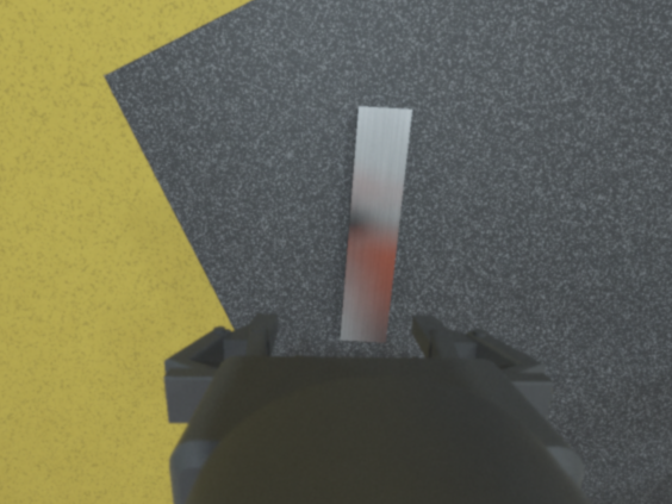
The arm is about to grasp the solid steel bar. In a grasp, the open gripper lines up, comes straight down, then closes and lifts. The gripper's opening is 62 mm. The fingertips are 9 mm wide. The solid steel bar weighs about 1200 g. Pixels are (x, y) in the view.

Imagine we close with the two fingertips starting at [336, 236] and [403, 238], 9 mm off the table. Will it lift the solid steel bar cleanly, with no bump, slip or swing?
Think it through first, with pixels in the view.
Way in: clear.
The fingers overlap it by 7 mm from their tips.
Width at the pads: 44 mm
Once gripped, the pads press on it head-on.
Weight: about 1200 g
Center of mass: [372, 232], 5 mm horizontally from the middle of where it's gripped
The pads can hold that.
Answer: Yes.
